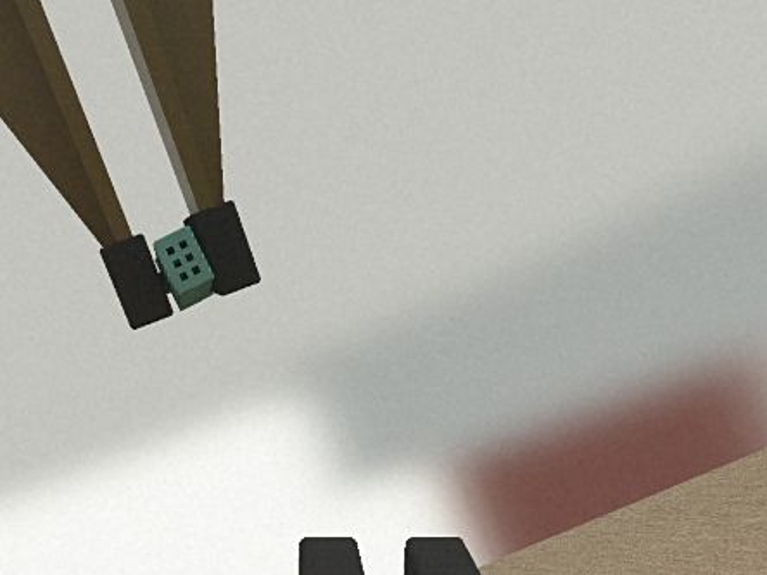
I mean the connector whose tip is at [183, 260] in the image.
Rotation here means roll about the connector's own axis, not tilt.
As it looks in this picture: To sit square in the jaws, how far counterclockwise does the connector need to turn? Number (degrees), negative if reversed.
-6
